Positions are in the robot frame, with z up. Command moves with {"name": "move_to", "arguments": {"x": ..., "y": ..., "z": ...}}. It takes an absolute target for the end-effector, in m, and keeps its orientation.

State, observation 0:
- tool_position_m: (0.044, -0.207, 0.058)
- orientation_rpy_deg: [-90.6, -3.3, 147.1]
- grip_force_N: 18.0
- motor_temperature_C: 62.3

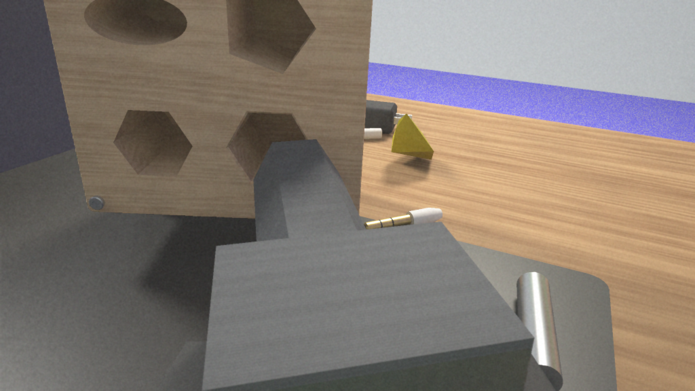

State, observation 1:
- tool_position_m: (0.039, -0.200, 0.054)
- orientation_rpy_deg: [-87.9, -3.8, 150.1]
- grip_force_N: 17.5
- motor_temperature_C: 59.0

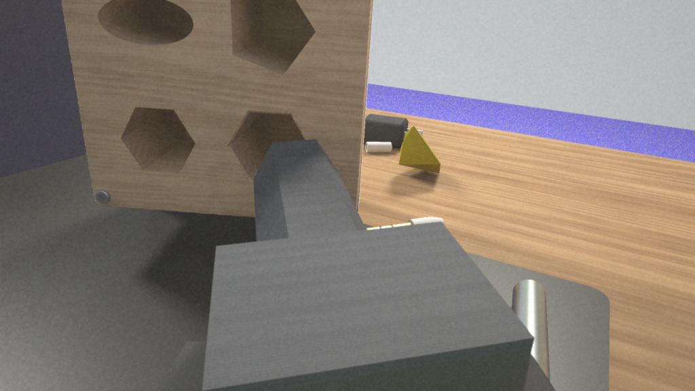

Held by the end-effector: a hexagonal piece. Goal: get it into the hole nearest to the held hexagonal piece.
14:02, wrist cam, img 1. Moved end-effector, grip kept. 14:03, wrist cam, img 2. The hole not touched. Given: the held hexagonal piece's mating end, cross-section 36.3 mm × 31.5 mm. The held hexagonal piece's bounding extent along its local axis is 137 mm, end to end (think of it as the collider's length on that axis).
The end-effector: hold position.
{"name": "move_to", "arguments": {"x": 0.039, "y": -0.200, "z": 0.054}}
